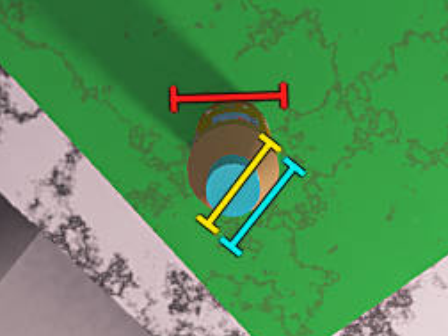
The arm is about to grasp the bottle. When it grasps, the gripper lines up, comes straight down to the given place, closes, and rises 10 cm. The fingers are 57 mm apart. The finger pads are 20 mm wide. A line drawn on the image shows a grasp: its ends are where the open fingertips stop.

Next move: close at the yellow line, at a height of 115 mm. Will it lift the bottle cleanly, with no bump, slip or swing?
Yes
